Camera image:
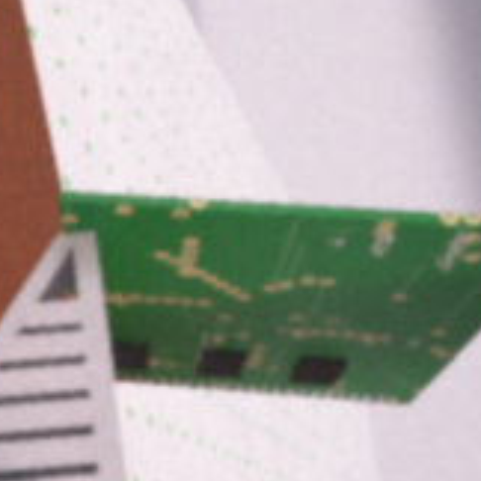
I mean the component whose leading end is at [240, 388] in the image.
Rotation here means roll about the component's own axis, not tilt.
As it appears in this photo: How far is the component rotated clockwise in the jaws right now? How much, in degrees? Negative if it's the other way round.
10

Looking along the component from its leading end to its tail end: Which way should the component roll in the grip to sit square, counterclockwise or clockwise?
clockwise

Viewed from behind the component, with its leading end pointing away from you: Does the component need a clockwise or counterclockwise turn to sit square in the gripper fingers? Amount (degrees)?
10 deg counterclockwise
